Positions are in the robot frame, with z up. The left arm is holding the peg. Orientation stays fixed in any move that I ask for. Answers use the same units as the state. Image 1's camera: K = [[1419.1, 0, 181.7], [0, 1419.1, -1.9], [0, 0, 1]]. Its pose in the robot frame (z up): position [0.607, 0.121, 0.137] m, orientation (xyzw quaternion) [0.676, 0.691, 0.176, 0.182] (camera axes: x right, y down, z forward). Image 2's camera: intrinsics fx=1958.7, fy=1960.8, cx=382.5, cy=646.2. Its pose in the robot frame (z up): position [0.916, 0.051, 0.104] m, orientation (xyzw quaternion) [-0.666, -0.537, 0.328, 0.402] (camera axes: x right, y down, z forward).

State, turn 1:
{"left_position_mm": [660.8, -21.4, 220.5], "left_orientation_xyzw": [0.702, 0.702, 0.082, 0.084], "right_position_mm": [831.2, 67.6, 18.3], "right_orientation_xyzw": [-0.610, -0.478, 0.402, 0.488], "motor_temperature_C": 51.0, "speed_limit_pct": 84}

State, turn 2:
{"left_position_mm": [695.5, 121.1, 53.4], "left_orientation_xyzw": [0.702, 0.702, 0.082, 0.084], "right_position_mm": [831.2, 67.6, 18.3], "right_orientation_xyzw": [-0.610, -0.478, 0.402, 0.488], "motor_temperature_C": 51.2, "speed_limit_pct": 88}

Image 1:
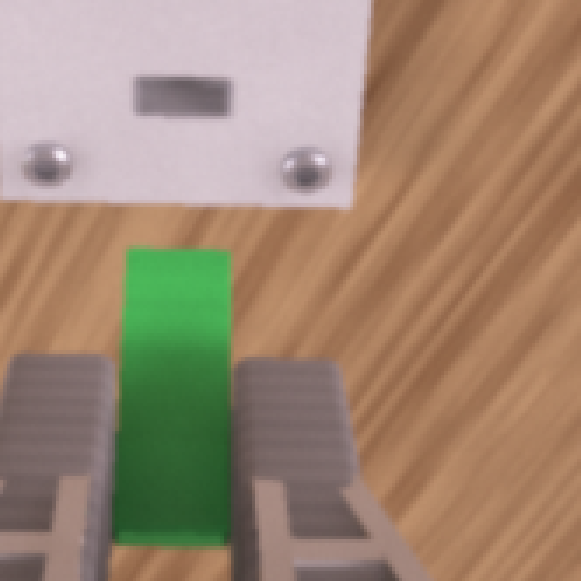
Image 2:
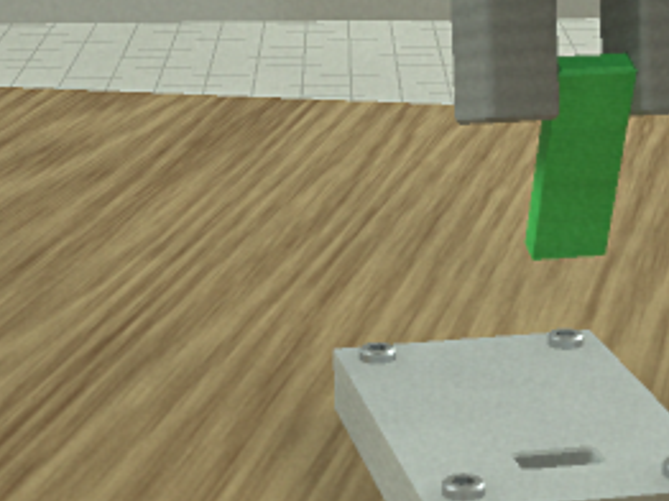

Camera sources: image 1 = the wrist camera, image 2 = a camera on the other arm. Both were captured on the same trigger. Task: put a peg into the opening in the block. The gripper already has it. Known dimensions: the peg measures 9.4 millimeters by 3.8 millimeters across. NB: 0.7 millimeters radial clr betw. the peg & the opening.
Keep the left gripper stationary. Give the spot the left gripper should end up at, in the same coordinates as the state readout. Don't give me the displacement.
[695.5, 121.1, 53.4]

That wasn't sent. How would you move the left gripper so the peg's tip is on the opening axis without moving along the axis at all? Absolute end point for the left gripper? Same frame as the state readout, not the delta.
[696.2, 121.1, 53.4]

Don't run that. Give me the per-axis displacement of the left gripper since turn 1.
[34.7, 142.5, -167.1]
